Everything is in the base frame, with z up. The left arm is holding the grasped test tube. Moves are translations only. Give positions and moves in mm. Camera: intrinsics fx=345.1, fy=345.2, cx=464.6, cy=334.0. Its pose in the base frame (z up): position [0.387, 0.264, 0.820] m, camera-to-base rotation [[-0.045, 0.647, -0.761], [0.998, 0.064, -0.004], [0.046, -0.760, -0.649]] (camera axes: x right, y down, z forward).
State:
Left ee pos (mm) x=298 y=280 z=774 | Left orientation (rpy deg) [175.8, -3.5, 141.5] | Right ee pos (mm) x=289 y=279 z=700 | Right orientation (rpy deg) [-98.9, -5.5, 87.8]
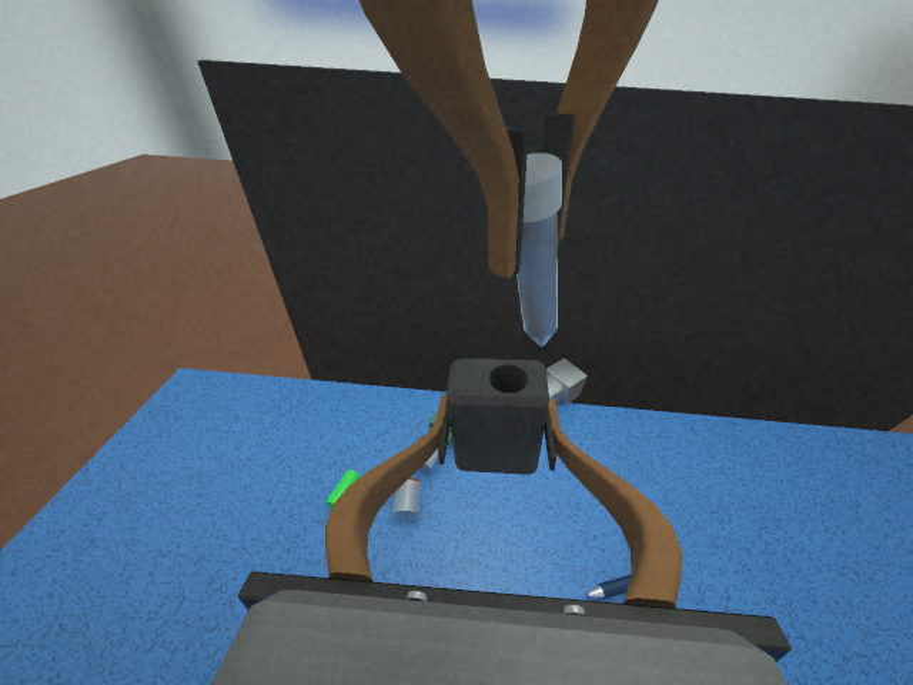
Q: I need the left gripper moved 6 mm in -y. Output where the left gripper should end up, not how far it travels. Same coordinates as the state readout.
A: x=298 y=274 z=774
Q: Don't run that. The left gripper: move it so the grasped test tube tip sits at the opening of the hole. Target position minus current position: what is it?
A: x=9 y=-12 z=-11
